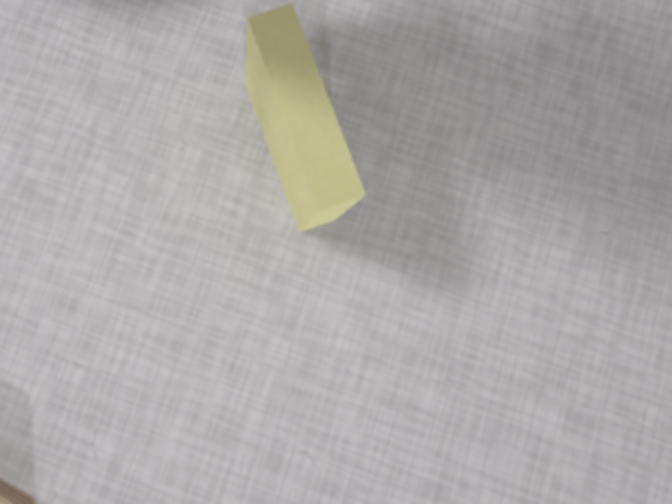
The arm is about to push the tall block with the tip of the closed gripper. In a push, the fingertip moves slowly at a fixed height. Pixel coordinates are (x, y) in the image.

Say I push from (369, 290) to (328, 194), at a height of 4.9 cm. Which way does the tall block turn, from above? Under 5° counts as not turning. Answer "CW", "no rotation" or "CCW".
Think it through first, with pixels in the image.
In the image, it goes mostly up.
The center of mass is at (296, 130). Projected to the push's height, it's at (298, 123).
The push's line passes through the center of mass.
Pushing up, through the center of mass, slides it with almost no turn.
Answer: no rotation
